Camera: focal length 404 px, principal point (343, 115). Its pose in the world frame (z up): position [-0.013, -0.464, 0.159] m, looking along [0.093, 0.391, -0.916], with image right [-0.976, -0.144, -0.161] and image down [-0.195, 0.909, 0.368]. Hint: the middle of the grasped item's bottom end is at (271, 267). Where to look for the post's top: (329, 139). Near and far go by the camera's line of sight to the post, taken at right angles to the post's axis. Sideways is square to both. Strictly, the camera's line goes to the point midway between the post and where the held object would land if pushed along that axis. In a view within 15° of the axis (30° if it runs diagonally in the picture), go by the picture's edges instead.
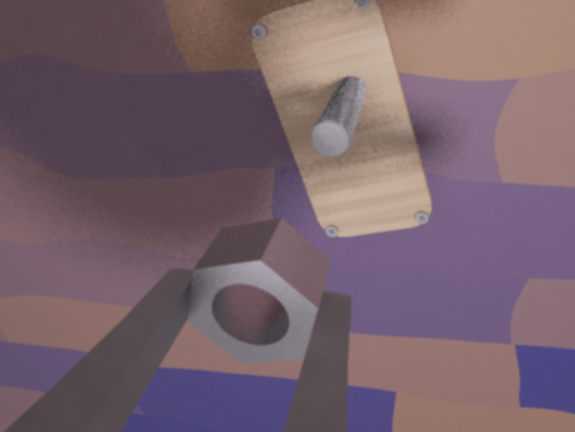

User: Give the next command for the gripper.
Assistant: It's lined up and straight, so push it straight on.
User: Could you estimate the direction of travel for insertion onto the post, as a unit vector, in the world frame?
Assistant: [0.00, 0.00, -1.00]
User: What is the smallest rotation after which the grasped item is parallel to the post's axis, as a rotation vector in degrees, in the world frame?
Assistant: [0, 0, 0]
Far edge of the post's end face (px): (322, 155)
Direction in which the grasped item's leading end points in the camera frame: [0.16, -0.37, 0.92]
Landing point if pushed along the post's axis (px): (329, 139)
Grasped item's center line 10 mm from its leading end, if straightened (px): (250, 314)
